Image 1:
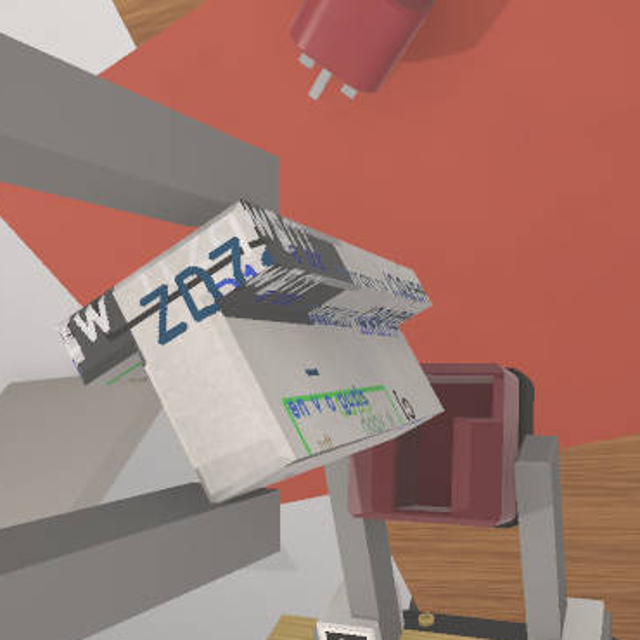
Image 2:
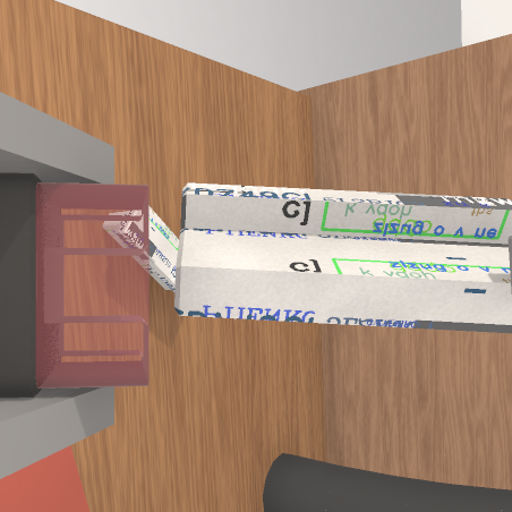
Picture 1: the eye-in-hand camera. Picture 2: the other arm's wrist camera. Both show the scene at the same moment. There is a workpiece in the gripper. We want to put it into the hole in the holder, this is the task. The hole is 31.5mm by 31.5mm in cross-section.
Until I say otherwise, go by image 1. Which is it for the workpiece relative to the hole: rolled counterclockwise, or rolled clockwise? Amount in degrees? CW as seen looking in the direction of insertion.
29° counterclockwise

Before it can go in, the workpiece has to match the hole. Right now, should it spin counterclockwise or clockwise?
clockwise

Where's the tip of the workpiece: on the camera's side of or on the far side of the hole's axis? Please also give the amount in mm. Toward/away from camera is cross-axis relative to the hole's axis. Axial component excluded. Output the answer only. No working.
10 mm to the far side

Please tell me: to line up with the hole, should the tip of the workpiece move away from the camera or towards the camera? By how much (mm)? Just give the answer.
10 mm towards

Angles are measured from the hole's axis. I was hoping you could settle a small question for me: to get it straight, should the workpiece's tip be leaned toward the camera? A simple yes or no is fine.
Yes

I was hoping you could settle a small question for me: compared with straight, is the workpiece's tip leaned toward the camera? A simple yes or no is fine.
No

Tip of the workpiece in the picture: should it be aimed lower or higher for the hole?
lower

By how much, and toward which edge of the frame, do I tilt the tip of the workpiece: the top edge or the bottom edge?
7° toward the bottom edge

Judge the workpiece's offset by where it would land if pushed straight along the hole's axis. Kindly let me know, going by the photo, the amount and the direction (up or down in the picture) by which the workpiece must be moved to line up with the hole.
Down, 15 mm

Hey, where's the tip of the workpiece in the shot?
(389, 364)

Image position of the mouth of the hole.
(423, 441)

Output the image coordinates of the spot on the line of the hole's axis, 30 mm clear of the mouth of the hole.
(380, 436)

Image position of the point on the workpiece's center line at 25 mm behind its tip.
(353, 365)

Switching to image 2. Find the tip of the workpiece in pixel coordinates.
(178, 261)

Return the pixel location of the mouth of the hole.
(144, 285)

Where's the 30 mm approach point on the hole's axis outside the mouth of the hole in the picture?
(280, 285)

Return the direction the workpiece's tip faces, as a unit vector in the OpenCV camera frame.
[-1.00, -0.05, 0.02]

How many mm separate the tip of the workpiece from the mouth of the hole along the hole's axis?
9 mm

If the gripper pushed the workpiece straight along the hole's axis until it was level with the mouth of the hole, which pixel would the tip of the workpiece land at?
(141, 260)

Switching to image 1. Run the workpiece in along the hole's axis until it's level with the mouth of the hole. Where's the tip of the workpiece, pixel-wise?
(401, 368)
